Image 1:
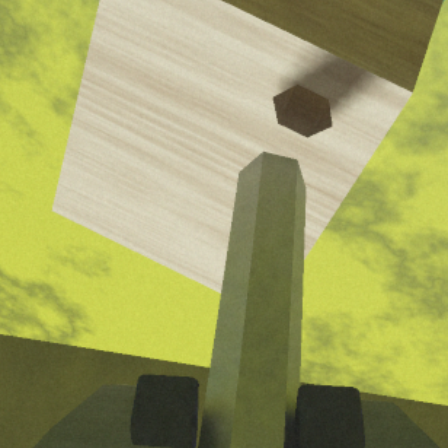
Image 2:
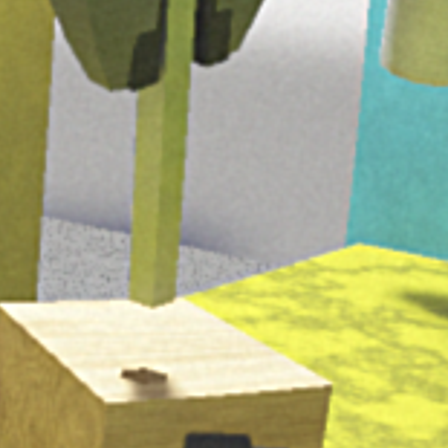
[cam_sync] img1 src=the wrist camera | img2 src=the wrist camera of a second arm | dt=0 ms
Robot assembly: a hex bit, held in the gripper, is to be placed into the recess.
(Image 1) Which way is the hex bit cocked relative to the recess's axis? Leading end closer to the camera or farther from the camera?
Farther
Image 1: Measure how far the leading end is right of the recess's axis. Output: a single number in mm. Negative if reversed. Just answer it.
0
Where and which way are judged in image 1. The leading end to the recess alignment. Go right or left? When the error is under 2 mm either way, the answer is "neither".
neither
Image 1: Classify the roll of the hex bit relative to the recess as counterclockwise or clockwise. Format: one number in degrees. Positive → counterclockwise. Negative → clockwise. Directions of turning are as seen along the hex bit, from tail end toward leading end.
+7.2
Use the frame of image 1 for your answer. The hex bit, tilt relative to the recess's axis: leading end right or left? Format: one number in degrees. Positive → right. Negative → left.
-10.1
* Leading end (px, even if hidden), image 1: [272, 178]
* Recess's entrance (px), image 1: [302, 111]
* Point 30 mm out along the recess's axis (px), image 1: [237, 256]
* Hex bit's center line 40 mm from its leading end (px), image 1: [254, 387]
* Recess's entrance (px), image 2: [143, 375]
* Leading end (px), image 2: [151, 296]
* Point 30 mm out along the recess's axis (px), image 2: [158, 214]
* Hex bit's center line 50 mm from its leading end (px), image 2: [165, 27]
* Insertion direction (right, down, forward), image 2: [-0.06, 0.98, 0.20]
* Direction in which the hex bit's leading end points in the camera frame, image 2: [0.01, 0.87, 0.49]
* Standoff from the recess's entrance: 15 mm
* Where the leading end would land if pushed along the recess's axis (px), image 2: [143, 375]
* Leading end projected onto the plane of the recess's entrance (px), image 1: [302, 111]
